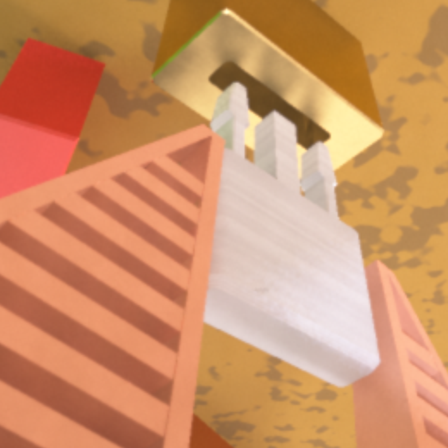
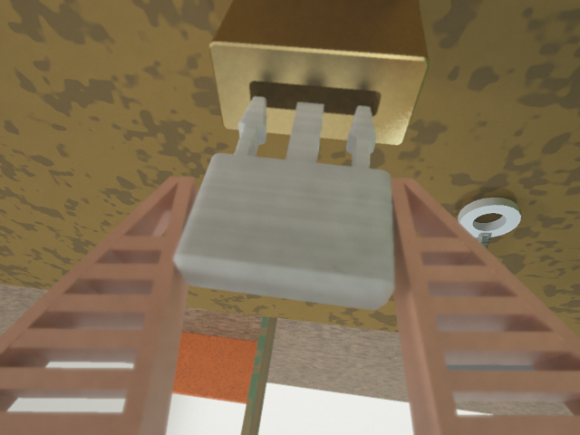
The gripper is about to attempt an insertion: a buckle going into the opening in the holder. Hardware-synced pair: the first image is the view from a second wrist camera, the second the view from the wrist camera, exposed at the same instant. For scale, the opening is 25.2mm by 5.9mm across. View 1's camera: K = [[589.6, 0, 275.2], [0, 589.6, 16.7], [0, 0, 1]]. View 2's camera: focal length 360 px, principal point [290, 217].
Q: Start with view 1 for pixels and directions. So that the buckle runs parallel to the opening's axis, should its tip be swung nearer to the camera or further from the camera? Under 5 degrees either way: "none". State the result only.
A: none

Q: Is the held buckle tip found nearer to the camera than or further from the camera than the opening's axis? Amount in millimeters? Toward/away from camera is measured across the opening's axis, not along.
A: 0 mm

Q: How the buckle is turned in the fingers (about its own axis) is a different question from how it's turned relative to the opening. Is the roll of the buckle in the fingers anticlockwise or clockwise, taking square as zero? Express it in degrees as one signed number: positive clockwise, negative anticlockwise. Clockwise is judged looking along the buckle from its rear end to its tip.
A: 0
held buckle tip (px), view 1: [274, 123]
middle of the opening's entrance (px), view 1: [272, 108]
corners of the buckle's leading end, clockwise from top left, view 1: [216, 98], [235, 81], [329, 147], [309, 162]
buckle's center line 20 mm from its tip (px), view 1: [278, 223]
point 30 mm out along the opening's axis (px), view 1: [276, 263]
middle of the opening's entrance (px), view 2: [313, 99]
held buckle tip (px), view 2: [310, 112]
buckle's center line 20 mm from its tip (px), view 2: [296, 192]
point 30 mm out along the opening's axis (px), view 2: [293, 223]
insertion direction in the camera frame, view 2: [0.13, -0.79, 0.59]
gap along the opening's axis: 4 mm
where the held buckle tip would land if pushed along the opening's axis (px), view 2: [312, 100]
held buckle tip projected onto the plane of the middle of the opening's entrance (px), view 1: [274, 108]
